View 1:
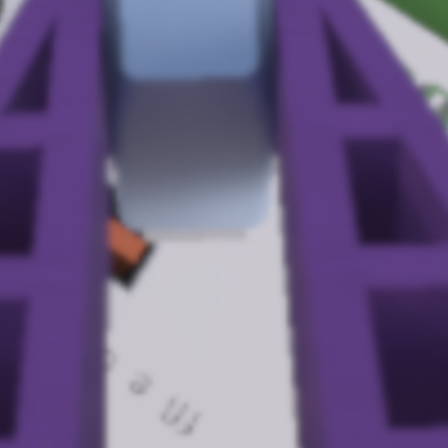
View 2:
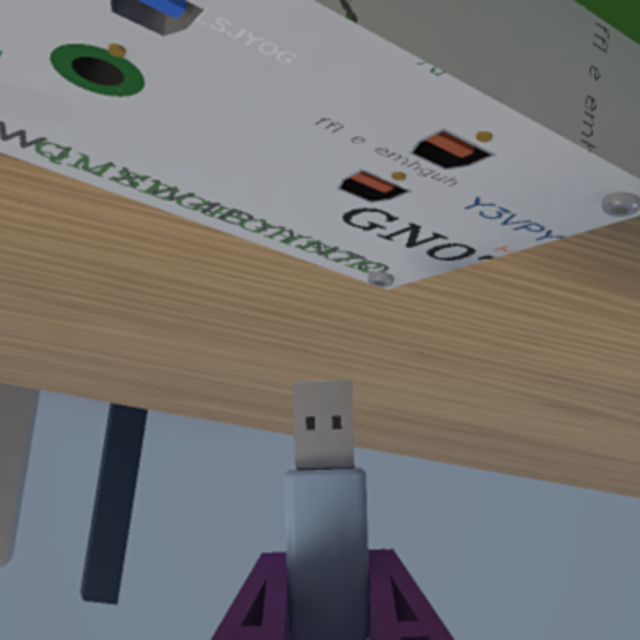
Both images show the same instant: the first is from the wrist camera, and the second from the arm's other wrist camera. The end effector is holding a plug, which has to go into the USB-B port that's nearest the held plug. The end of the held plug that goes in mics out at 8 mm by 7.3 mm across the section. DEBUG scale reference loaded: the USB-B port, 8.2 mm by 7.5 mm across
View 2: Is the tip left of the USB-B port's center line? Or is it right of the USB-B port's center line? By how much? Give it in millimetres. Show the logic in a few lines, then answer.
Tip at (322, 382), USB-B port at (370, 188)
Gap along the axis ≈ 29.2 mm
Pushed straight in, it lands at (351, 179)
Its miss has a component of 19.9 px left
Scale that way ≈ 7.06 px/mm
Offset = 19.9 / 7.06 = 2.8 mm
So: Left, 2.8 mm
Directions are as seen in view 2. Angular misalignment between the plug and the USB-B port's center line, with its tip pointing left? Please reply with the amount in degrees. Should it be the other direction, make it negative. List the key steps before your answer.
Tip at (322, 382)
30 mm back along its center line: (328, 597)
If it were straight, that would be at (291, 597)
The difference has a component of 37.3 px right
At about 7.24 px/mm, that's 37.3 / 7.24 = 5.2 mm
Its rear end leans asin(5.2 / 30) = 10° that way, so its tip points left
So: 10
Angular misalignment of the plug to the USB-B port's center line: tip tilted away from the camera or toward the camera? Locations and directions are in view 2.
Toward
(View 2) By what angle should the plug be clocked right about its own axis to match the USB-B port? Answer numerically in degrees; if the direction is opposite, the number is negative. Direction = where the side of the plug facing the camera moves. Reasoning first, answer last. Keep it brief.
Across its tip, its midline runs from (293, 383) to (351, 381)
Matched to the USB-B port, that would run from (297, 382) to (346, 383)
So it's rolled about 33° left
So: 33
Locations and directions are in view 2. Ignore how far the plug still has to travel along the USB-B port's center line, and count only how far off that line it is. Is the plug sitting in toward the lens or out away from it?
in
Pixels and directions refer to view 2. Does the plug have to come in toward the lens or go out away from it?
out
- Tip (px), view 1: (194, 197)
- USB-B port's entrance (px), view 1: (113, 232)
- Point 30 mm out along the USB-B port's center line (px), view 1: (160, 169)
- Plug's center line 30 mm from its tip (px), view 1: (190, 62)
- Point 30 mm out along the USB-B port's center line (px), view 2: (341, 393)
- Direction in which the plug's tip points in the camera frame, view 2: [-0.03, -1.00, -0.05]
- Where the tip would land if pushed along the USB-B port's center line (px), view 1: (143, 254)
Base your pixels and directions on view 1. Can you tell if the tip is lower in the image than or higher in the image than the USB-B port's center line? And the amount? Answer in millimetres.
Lower, 2.0 mm
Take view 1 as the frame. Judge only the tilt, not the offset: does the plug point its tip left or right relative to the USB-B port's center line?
Right
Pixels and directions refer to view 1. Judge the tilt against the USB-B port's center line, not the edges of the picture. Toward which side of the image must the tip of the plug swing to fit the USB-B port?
Left
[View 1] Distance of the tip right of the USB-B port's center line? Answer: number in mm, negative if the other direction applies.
2.8
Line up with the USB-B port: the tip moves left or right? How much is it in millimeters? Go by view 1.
Left, 2.8 mm
